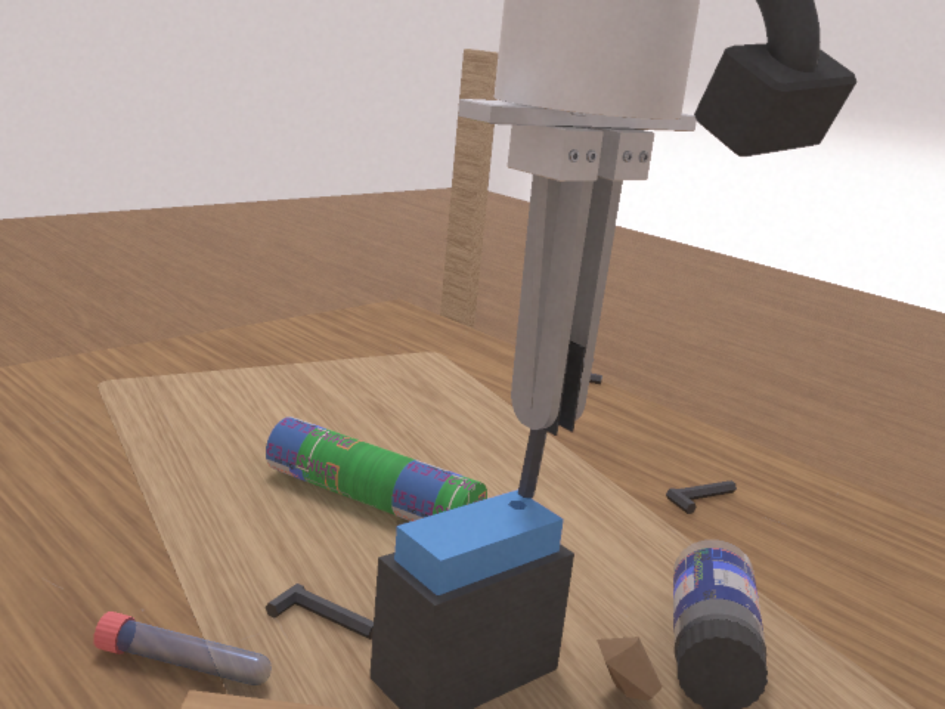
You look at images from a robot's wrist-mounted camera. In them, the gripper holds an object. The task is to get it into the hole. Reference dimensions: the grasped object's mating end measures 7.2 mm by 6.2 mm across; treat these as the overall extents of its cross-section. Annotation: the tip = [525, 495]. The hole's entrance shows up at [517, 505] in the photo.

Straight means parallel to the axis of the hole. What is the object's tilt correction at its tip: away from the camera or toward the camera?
The tip needs 6.1° away from the camera.
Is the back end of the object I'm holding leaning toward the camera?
No.
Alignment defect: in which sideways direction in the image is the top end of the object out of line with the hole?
Right
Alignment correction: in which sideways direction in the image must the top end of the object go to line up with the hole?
Left
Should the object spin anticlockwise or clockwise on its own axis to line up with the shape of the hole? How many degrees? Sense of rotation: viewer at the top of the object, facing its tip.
Unclear from this view: somewhere between 22.0 deg clockwise and 16.0 deg anticlockwise. I'd look again from closer, or from another side.
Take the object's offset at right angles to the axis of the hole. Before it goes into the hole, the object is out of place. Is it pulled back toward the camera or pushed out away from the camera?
Pushed out
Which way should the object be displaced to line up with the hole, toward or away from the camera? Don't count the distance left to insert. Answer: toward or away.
toward
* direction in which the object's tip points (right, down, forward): [-0.17, 0.96, 0.23]
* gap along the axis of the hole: 2.0 mm
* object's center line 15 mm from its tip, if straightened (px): [530, 460]
